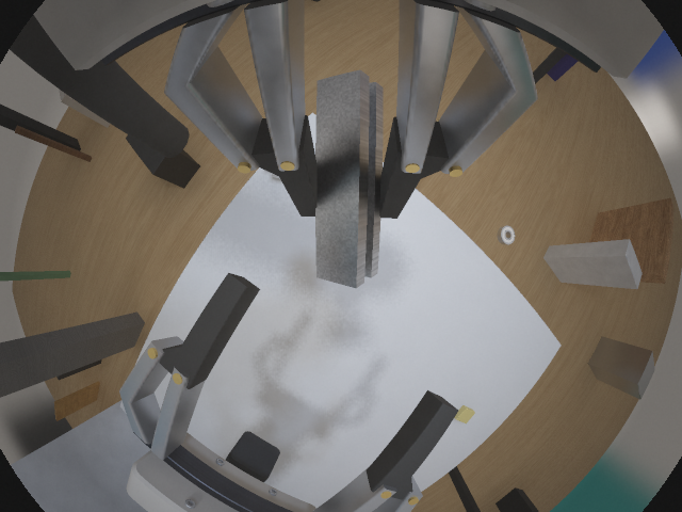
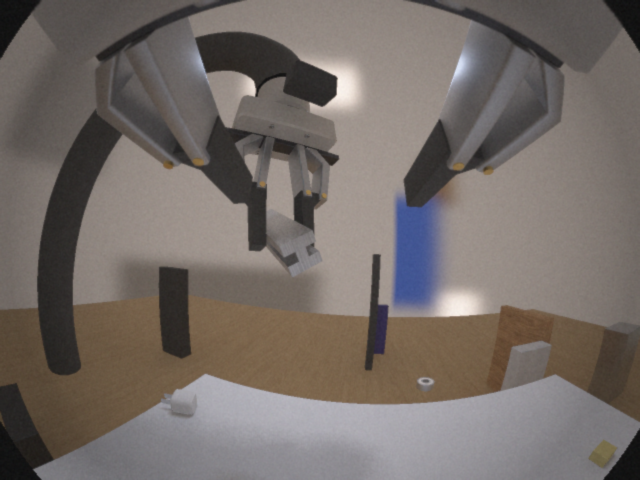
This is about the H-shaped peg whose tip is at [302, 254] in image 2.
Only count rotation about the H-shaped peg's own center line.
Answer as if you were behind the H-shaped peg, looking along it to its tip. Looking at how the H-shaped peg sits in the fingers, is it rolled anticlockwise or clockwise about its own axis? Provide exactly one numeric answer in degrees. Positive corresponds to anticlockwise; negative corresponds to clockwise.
-31
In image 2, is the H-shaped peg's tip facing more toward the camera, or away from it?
toward
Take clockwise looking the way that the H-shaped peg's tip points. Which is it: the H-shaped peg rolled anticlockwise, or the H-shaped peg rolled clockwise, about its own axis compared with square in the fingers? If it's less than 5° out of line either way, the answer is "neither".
clockwise
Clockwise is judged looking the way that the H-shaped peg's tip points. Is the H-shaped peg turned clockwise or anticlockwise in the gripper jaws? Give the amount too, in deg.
clockwise, 31°
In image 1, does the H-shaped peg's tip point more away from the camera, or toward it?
away
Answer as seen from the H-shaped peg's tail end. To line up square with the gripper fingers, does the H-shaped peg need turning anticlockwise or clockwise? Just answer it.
anticlockwise
